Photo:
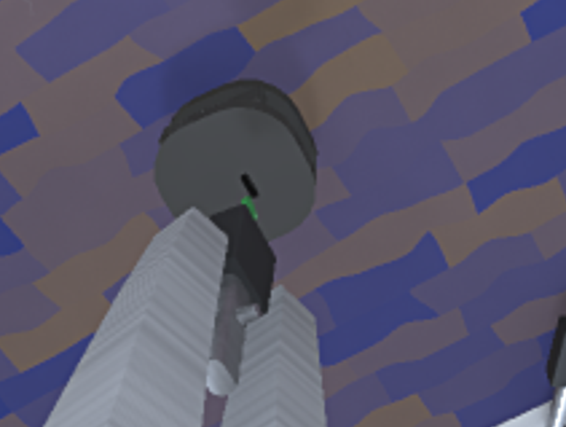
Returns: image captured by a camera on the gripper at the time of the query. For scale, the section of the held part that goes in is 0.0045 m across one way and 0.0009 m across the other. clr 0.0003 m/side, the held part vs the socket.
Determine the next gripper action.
Swing the held part's back end 6° toward the viewer, pivoting on its leading end. Shift the held part 0.7 mm to the left and 2.7 mm away from the viewer. Then push it straight in.
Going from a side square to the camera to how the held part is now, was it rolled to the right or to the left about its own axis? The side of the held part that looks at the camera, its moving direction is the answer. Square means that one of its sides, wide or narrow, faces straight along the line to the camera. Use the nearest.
left
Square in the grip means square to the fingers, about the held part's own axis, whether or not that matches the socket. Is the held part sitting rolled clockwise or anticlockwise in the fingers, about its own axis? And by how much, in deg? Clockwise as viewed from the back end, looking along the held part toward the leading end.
Hard to tell from this view: somewhere between 39° clockwise and 8° clockwise. I'd look again from closer, or from another side.
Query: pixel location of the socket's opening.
(249, 186)
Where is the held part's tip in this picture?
(250, 201)
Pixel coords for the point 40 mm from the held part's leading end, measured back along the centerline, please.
(221, 354)
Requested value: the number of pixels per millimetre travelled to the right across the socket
5.3
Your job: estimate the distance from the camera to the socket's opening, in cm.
18.0 cm
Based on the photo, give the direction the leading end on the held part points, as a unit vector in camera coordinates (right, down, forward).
[-0.01, -0.51, 0.86]
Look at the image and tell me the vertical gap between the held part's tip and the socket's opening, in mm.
11.2 mm
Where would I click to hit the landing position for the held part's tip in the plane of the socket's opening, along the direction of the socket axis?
(255, 174)
